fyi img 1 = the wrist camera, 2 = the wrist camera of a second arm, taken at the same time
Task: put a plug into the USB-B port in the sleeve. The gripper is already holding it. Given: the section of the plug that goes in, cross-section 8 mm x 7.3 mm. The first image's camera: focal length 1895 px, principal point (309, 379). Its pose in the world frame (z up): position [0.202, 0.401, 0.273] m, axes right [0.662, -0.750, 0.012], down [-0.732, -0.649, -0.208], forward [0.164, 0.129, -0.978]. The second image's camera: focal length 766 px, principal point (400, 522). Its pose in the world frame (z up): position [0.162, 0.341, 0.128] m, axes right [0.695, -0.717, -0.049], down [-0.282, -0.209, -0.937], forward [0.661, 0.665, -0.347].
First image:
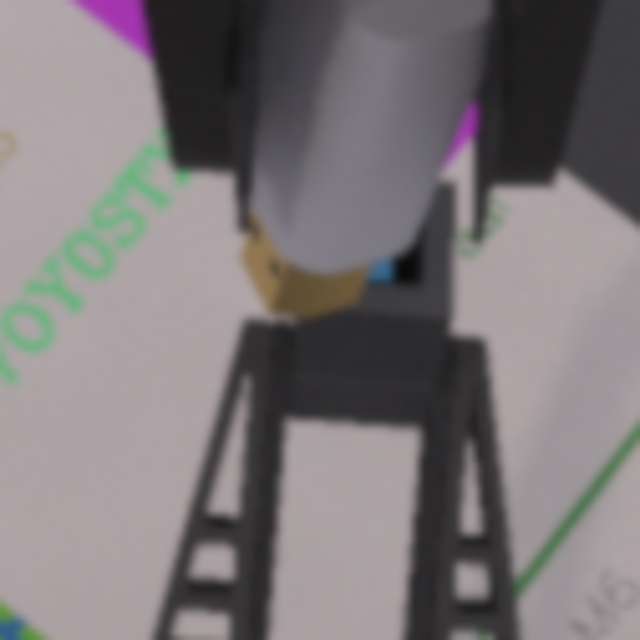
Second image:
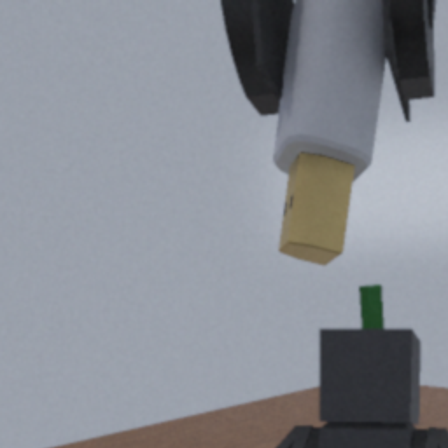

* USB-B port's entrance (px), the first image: (380, 242)
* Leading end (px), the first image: (294, 276)
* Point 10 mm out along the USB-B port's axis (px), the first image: (392, 181)
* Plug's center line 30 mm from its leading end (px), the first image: (374, 35)
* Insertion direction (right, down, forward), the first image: [-0.07, 0.44, 0.90]
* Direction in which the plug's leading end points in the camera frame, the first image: [-0.19, 0.49, 0.85]
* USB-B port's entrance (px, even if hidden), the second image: (373, 335)
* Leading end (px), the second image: (308, 254)
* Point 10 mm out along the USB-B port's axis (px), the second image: (373, 266)
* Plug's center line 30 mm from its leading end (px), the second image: (338, 30)
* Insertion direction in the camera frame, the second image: [-0.02, 0.99, 0.11]
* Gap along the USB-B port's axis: 9.6 mm
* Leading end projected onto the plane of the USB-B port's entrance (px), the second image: (308, 326)
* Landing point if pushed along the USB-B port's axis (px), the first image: (287, 331)
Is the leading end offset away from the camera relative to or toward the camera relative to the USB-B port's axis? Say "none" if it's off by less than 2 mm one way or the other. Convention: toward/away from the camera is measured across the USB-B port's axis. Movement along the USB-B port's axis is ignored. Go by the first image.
Toward
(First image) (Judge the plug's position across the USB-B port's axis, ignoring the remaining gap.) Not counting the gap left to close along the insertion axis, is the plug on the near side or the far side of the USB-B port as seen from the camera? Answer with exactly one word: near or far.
near
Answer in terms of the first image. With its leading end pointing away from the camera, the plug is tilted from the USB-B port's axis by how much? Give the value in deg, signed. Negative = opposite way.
-4.5
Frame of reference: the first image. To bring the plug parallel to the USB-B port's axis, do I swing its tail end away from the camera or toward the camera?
Toward
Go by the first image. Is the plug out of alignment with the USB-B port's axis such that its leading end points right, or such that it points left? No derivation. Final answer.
Left
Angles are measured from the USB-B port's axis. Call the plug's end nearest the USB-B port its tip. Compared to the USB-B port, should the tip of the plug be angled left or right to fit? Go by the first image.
Right.
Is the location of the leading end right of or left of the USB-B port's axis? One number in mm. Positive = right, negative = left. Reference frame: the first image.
-6.7
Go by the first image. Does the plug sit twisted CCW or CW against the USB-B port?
It sits twisted 28.3° CCW.
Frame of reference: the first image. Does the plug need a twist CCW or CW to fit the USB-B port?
It needs a 28.3° twist CW.
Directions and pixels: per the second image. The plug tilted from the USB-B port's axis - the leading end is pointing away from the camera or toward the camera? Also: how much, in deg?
Toward, 2.5 degrees
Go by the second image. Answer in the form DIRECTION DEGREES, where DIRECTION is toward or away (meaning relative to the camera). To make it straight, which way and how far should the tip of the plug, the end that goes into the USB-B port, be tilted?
away 2.5
